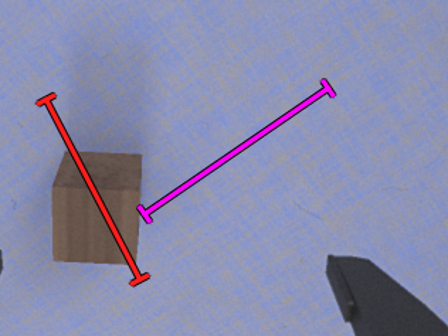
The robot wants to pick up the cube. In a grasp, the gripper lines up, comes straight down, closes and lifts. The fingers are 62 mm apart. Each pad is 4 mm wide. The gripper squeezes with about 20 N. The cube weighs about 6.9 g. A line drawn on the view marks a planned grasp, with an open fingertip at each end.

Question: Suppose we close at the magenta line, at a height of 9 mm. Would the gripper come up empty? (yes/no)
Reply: yes
